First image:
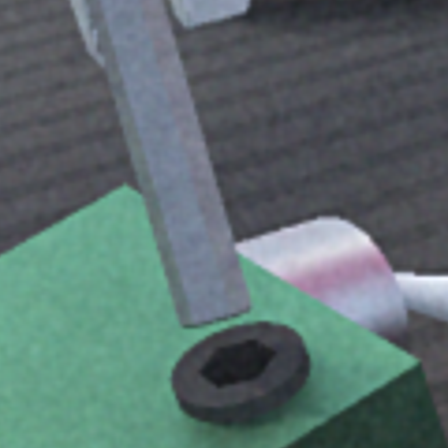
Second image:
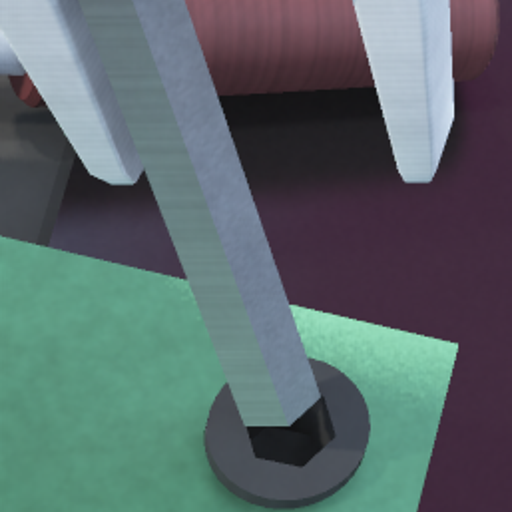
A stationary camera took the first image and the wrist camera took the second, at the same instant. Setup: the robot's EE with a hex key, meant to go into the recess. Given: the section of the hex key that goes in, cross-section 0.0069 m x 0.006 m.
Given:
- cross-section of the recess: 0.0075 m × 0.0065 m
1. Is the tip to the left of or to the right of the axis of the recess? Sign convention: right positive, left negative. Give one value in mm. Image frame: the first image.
-0.4
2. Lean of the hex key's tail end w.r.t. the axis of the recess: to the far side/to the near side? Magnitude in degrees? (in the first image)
far side, 27°
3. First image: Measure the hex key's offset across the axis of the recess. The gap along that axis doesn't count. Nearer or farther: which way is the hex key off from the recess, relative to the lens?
Farther
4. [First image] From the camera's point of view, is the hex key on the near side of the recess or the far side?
The far side.
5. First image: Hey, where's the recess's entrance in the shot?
[237, 363]
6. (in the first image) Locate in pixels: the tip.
[217, 320]
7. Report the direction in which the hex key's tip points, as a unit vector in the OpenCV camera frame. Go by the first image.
[0.27, 0.96, -0.12]
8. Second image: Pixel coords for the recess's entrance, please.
[290, 426]
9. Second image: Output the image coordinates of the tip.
[279, 400]
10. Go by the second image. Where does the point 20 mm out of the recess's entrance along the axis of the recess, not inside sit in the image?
[321, 317]
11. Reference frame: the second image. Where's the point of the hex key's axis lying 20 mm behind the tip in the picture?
[213, 220]
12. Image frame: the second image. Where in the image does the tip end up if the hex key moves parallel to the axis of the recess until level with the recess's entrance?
[273, 421]
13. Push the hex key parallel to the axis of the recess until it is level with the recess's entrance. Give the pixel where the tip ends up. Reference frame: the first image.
[230, 357]
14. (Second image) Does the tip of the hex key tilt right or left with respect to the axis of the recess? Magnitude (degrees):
right, 23°
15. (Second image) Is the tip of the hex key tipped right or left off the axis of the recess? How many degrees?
right, 23°
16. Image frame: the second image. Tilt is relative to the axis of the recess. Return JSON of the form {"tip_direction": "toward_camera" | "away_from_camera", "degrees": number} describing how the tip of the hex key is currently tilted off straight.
{"tip_direction": "toward_camera", "degrees": 15}
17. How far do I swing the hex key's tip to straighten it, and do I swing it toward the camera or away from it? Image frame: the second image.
15°, away from the camera
